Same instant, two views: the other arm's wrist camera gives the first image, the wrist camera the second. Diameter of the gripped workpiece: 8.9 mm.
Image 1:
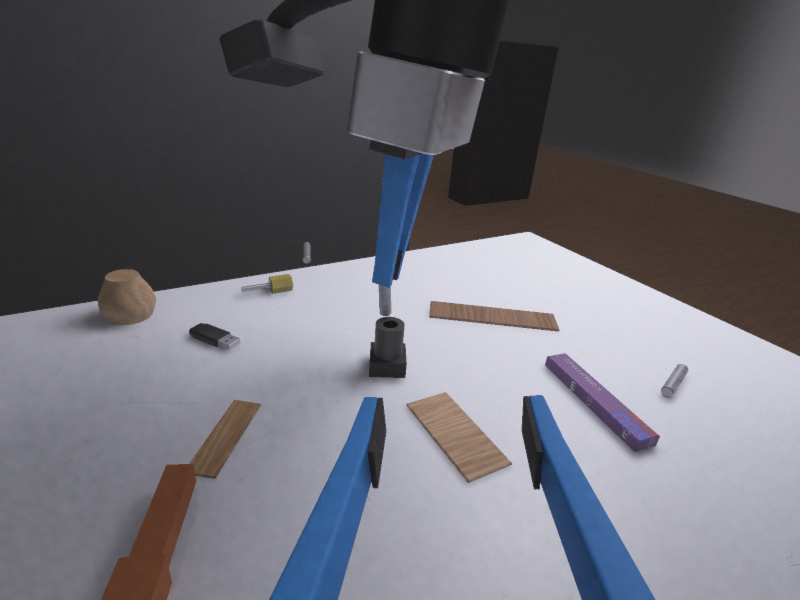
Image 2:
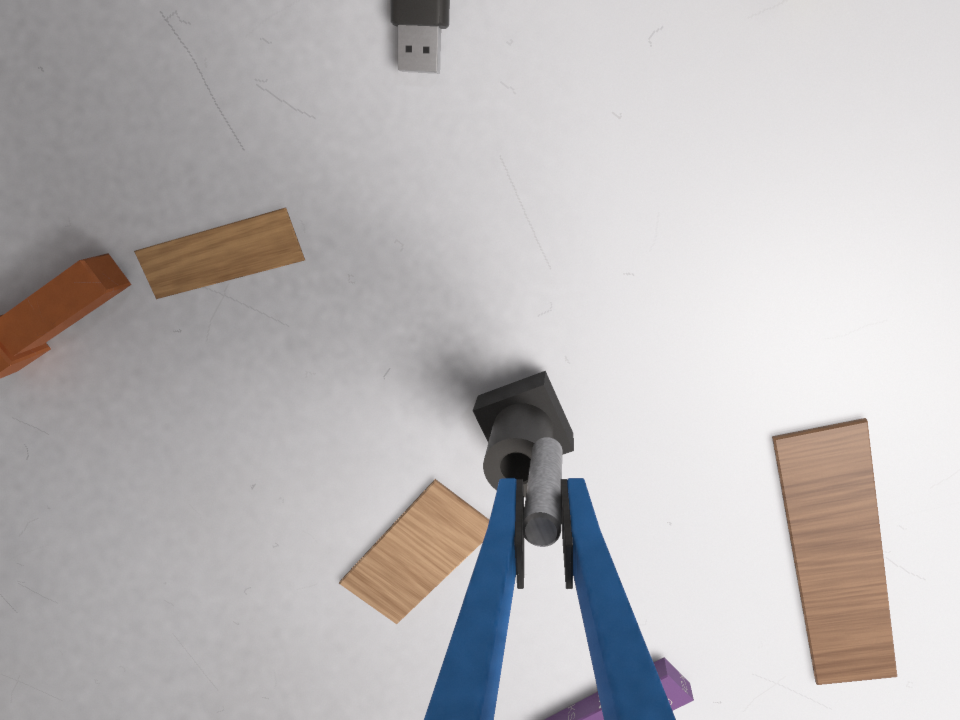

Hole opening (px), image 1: (390, 323)
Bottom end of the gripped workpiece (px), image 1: (385, 313)
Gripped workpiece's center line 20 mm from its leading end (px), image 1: (384, 289)
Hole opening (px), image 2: (517, 468)
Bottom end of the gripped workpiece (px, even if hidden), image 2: (547, 450)
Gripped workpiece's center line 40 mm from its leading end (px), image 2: (541, 522)
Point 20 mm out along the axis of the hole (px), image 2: (510, 507)
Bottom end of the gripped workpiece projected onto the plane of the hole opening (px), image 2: (547, 447)
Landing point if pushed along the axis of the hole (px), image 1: (385, 315)
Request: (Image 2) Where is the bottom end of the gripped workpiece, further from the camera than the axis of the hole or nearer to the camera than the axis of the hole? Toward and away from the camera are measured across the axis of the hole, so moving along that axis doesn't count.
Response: Nearer
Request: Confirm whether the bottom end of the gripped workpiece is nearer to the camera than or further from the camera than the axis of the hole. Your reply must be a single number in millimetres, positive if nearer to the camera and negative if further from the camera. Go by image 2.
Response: 9
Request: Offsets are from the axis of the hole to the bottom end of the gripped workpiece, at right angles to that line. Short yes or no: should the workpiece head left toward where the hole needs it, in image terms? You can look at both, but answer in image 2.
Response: Yes
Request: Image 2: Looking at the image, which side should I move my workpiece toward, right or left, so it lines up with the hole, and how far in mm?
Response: Left, 8 mm
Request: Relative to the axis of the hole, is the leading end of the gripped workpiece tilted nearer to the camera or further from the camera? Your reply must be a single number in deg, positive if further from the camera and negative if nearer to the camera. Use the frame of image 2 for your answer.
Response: 5
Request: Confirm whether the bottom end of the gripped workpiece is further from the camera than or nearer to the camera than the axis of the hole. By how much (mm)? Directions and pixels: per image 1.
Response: Further, 11 mm
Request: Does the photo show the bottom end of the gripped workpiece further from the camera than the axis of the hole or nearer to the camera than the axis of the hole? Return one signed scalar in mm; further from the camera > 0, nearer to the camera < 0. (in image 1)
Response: 11
